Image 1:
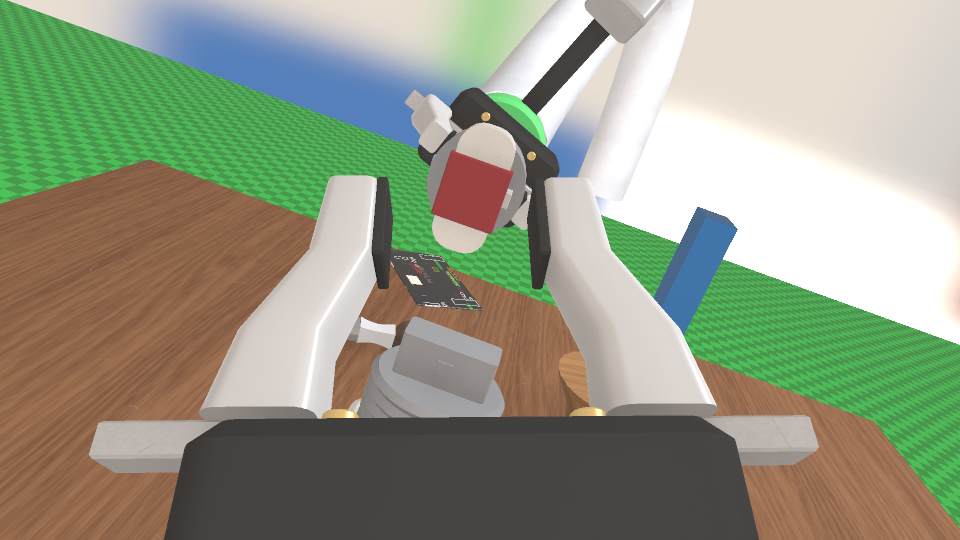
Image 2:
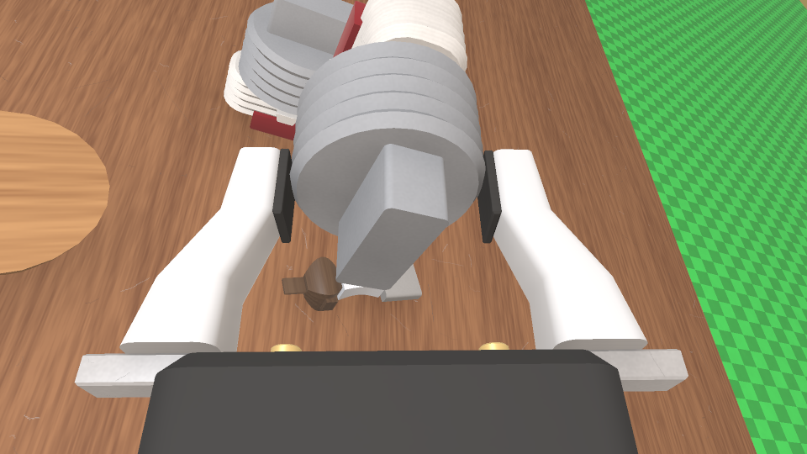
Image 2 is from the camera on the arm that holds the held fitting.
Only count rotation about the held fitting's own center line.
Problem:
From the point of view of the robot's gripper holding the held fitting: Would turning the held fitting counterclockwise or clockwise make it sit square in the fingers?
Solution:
Counterclockwise
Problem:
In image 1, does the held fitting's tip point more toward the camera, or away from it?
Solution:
Toward
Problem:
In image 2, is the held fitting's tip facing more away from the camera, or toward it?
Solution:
Away
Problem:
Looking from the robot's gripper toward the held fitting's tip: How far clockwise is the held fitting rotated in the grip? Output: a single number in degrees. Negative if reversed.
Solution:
21
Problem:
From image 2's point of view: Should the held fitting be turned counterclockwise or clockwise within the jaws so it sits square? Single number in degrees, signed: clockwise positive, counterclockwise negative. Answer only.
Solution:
-21
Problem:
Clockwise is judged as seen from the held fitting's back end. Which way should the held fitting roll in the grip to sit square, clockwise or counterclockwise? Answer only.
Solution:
Counterclockwise
